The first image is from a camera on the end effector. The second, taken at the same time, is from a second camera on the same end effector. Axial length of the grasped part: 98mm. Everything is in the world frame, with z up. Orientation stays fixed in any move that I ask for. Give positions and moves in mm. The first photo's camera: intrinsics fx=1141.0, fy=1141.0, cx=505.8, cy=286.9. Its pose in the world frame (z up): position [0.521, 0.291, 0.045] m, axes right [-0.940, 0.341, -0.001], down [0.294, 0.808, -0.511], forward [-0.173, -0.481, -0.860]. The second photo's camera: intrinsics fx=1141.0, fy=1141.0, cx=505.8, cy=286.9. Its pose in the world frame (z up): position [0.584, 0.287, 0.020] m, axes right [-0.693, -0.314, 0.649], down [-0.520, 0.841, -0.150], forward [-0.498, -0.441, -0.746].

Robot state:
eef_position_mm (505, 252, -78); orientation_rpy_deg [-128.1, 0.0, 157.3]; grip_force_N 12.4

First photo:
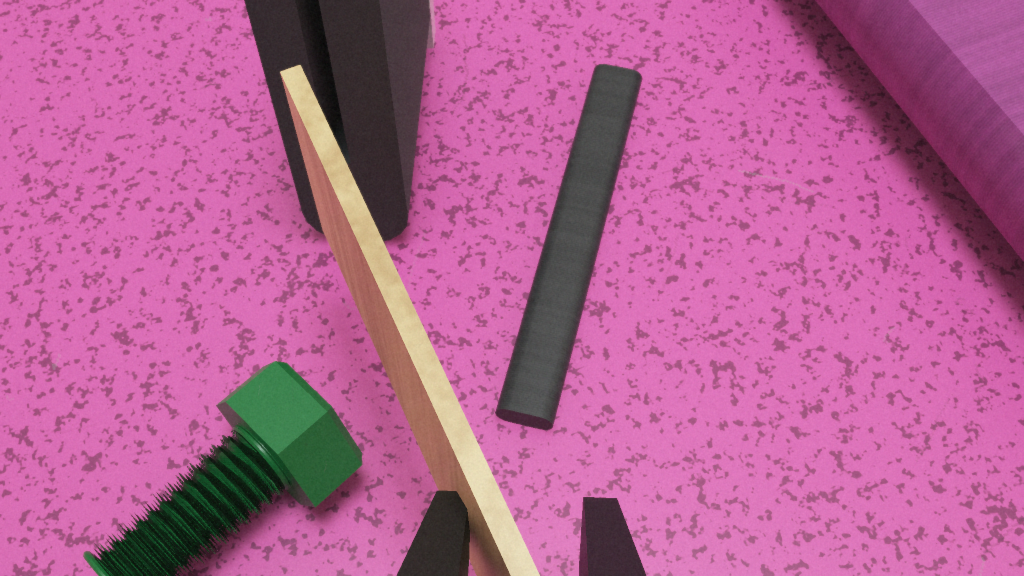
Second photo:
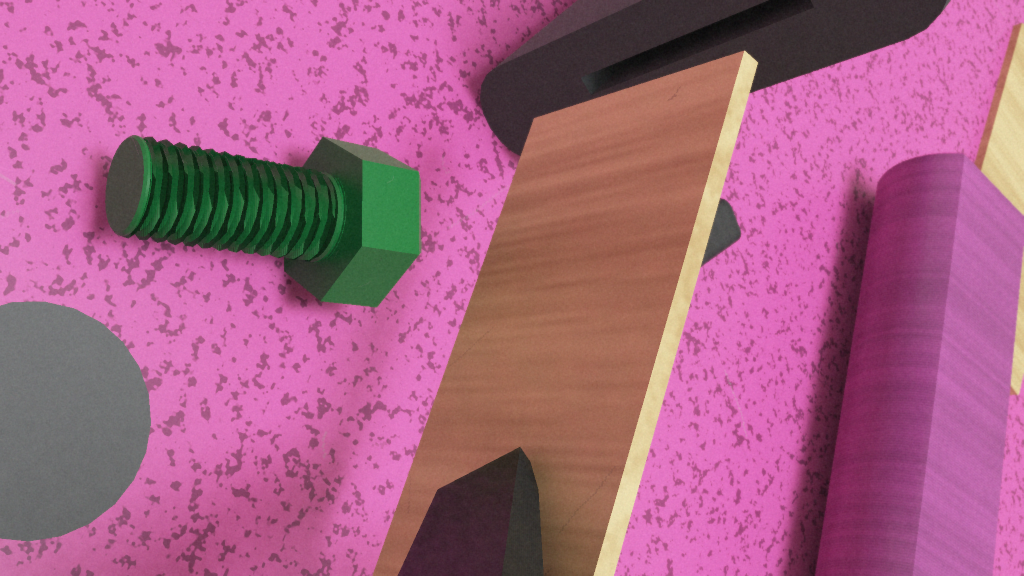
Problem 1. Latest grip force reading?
12.4 N
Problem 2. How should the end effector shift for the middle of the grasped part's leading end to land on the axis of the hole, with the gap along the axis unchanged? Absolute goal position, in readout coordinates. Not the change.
(505, 252, -77)
